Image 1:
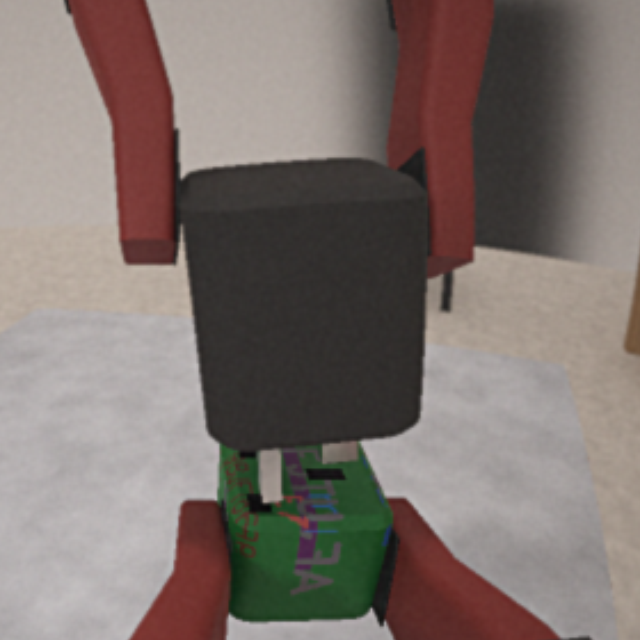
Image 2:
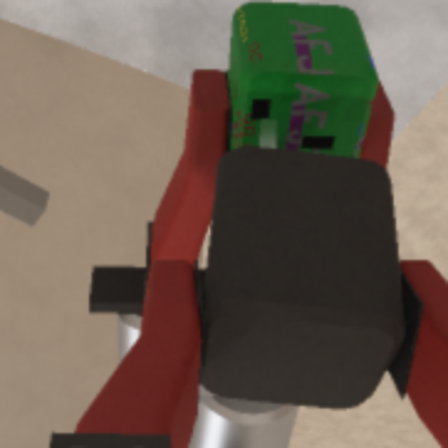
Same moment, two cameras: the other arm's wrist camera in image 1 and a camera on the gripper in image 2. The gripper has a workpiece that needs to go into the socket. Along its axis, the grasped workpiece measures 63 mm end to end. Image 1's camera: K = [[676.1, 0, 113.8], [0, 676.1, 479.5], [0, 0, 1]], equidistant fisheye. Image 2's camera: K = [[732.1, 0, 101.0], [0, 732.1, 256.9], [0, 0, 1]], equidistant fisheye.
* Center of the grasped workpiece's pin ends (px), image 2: (297, 161)
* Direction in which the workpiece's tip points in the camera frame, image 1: [0.16, 0.83, 0.54]
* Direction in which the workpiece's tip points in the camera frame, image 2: [0.18, -0.78, 0.60]

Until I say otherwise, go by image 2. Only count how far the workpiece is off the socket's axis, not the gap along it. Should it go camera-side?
Yes.

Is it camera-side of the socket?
No.
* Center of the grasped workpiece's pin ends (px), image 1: (305, 462)
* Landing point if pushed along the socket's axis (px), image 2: (295, 148)

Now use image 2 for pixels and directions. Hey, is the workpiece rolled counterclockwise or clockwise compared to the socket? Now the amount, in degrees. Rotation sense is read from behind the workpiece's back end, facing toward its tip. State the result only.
0°

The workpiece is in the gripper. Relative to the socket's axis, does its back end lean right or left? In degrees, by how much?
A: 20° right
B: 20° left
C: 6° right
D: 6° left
D
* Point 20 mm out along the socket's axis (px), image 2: (299, 196)
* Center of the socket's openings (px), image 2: (291, 141)

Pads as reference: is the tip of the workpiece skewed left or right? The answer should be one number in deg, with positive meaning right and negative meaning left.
+8
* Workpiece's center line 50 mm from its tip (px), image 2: (295, 316)
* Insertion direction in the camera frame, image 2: [0.07, -0.79, 0.61]
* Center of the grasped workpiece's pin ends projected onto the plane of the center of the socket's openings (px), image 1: (303, 480)
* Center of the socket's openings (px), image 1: (294, 474)
